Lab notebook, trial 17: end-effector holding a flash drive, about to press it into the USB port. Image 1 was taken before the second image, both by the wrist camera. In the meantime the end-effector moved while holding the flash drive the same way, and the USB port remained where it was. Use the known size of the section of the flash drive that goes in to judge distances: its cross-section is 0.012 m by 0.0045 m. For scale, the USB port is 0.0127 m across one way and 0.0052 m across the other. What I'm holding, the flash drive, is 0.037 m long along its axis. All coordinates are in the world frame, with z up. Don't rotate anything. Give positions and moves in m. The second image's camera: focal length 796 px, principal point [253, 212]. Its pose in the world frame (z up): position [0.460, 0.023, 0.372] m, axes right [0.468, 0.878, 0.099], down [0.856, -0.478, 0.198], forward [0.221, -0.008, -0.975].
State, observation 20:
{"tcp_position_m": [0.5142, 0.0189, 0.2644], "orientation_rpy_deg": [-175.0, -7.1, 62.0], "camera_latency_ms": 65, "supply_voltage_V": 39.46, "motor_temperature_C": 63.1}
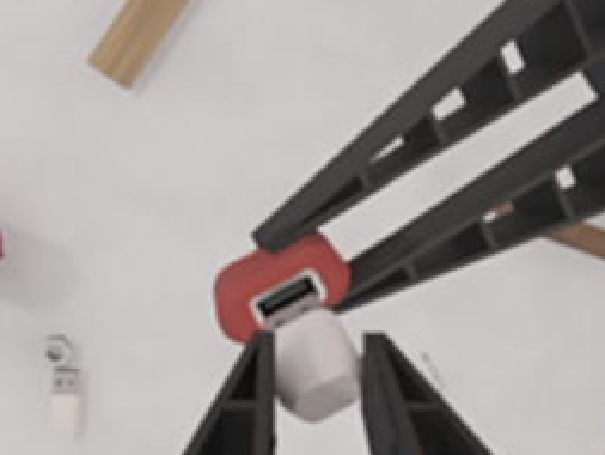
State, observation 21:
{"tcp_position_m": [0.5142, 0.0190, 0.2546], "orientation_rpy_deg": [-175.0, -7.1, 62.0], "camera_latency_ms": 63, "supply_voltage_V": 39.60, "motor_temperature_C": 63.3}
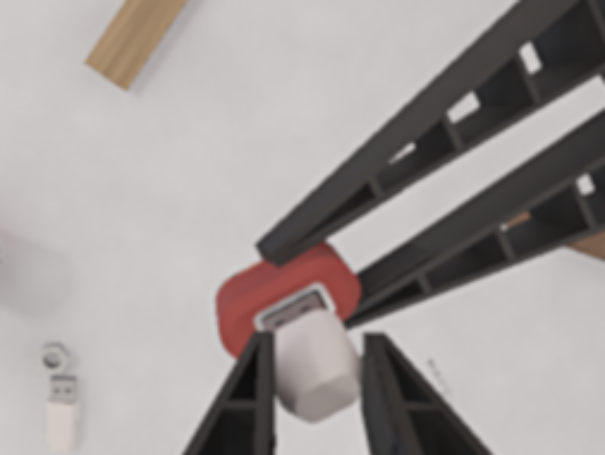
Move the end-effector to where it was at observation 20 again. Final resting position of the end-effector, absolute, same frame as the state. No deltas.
[0.5142, 0.0189, 0.2644]
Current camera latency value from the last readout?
63 ms
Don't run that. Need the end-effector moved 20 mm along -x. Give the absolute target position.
[0.4942, 0.0190, 0.2546]
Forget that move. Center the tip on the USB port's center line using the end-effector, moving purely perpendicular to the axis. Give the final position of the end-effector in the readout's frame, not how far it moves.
[0.5142, 0.0193, 0.2546]
